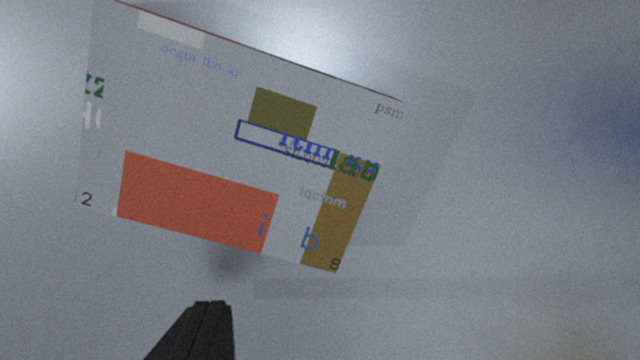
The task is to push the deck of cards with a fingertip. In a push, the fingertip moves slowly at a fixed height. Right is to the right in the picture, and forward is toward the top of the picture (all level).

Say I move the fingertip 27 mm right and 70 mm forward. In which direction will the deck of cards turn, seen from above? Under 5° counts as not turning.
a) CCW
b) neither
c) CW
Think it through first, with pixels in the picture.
The push goes from (211, 309) to (274, 123).
In the picture, it goes mostly up.
The center of mass is at (240, 148).
The push's line passes right of the center of mass.
Pushing up, right of the center of mass, turns it counterclockwise.
Answer: a

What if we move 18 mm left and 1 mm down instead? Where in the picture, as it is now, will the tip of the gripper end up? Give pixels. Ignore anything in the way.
(162, 309)
